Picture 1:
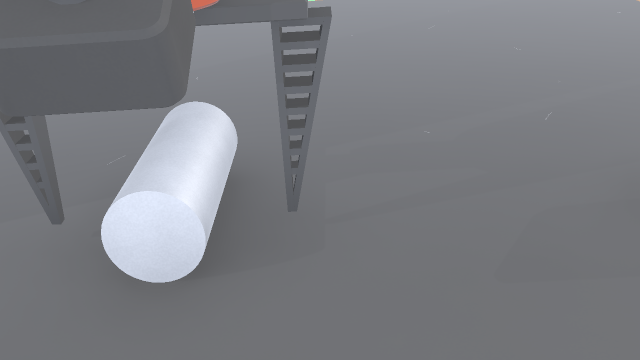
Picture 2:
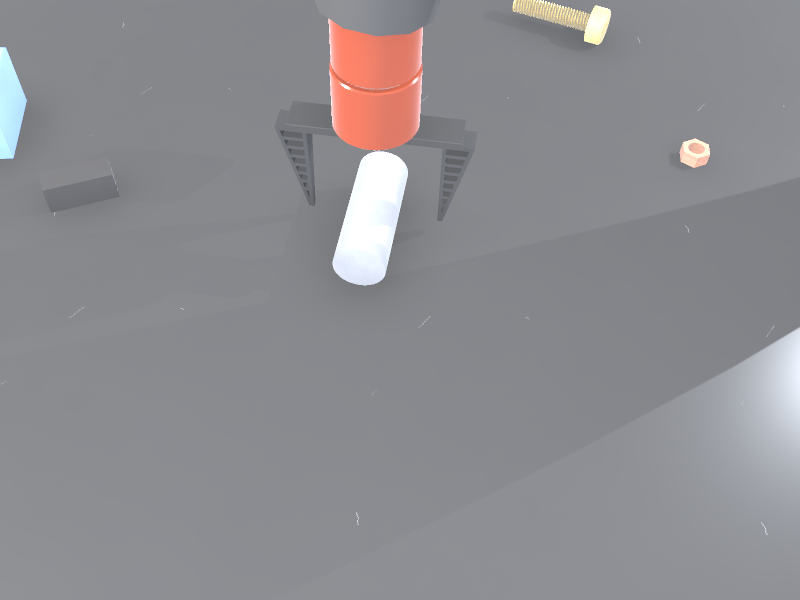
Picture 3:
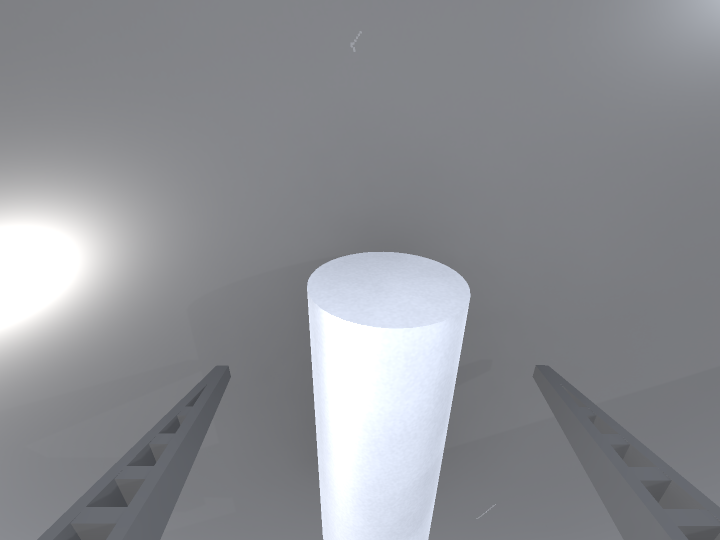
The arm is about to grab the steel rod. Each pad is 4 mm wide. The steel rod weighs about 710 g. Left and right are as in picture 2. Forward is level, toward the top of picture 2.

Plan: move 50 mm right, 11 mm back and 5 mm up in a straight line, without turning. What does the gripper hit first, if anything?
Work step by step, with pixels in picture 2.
Path of the gripper's tip: (375, 211) to (448, 218)
Height above the table: 9 mm to 14 mm
After 27 mm, a finger hits the steel rod at (349, 204).
Answer: The steel rod
